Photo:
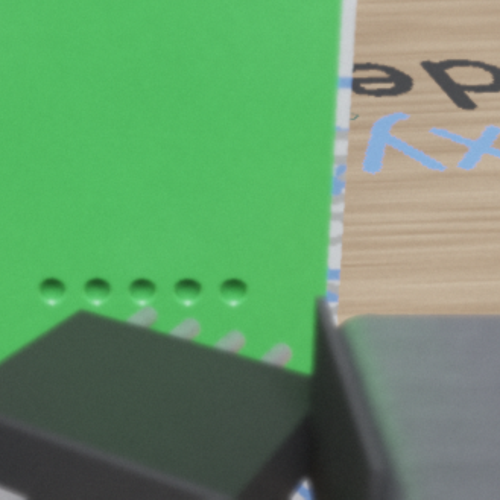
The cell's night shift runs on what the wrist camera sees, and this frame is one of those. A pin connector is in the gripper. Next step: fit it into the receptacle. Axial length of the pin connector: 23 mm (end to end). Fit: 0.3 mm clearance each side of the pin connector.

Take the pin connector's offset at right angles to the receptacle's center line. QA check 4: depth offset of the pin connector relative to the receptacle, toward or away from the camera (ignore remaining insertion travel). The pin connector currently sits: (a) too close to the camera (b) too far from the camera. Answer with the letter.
b
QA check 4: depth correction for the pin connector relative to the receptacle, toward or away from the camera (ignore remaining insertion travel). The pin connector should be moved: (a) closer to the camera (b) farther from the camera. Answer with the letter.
a
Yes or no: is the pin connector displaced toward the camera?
No
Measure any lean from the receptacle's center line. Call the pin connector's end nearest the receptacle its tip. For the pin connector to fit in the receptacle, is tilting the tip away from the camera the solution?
No
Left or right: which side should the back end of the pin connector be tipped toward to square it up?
Right
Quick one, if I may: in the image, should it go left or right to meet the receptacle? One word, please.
left
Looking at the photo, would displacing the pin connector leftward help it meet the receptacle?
Yes
